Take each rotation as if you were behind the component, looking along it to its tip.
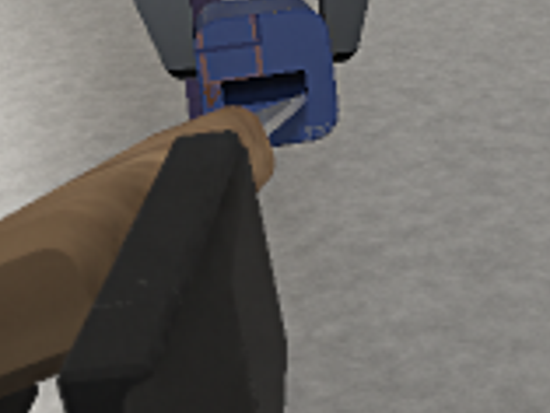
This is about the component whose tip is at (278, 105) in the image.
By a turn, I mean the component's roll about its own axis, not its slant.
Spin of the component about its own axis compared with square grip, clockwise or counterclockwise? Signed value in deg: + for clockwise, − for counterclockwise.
-15

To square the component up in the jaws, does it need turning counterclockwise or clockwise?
Clockwise
